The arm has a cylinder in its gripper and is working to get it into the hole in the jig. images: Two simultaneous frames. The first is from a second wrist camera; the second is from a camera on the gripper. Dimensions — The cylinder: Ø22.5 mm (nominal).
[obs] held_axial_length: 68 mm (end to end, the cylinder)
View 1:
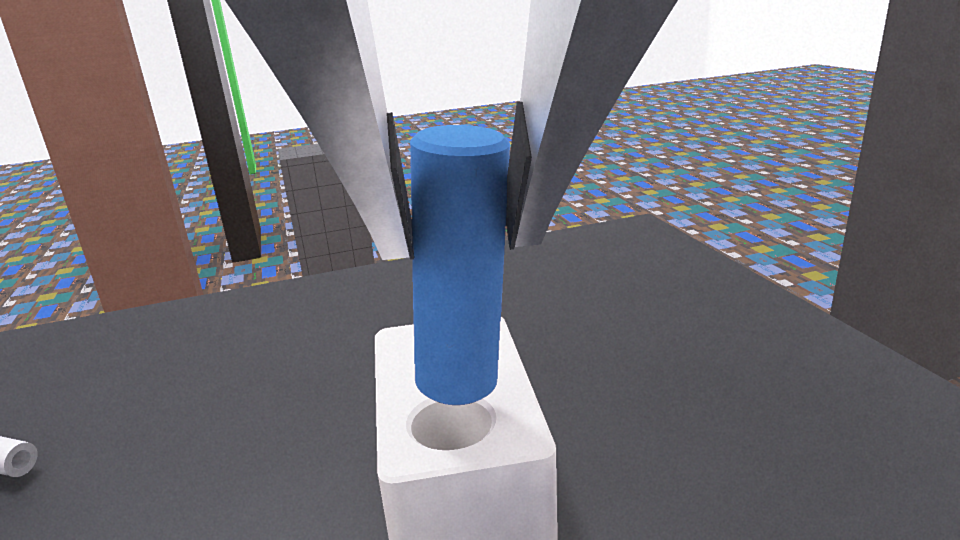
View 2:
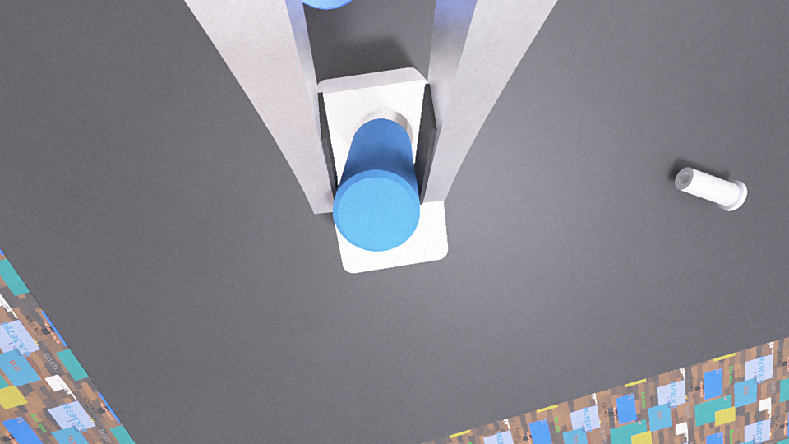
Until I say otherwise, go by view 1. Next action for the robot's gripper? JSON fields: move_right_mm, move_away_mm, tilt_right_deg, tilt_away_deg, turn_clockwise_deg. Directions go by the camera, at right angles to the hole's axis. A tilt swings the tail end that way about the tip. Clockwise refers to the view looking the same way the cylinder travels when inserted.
{"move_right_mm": -2.4, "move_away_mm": -0.1, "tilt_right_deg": -5, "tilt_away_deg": 2, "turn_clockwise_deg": 0}
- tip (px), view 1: x=456, y=382
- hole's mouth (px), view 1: x=451, y=419
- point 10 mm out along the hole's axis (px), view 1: x=448, y=390
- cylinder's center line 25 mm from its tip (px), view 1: x=457, y=302
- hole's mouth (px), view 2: x=385, y=138
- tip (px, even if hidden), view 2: x=381, y=147
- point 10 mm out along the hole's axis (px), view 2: x=387, y=145
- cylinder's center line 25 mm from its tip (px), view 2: x=380, y=166
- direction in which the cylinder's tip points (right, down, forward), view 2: [0.00, -0.38, 0.93]
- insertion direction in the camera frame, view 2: [-0.10, -0.41, 0.91]
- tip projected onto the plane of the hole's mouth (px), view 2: x=379, y=139
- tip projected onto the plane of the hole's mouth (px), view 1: x=459, y=418
